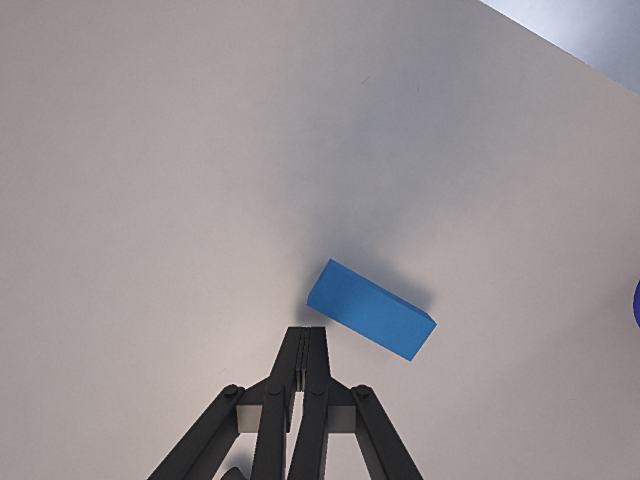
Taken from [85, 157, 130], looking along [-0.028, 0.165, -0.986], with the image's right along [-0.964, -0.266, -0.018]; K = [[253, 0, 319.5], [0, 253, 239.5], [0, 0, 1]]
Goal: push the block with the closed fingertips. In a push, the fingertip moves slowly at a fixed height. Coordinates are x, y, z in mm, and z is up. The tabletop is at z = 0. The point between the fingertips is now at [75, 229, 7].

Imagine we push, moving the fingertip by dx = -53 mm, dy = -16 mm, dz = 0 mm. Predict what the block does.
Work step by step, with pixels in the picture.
The push goes from [306, 335] to [412, 334].
In the picture, it goes mostly right.
The center of mass is at [369, 309].
The push's line passes below the center of mass.
Pushing right, below the center of mass, turns it counterclockwise.
Answer: It slides, and turns counterclockwise by about 20° (seen from above).
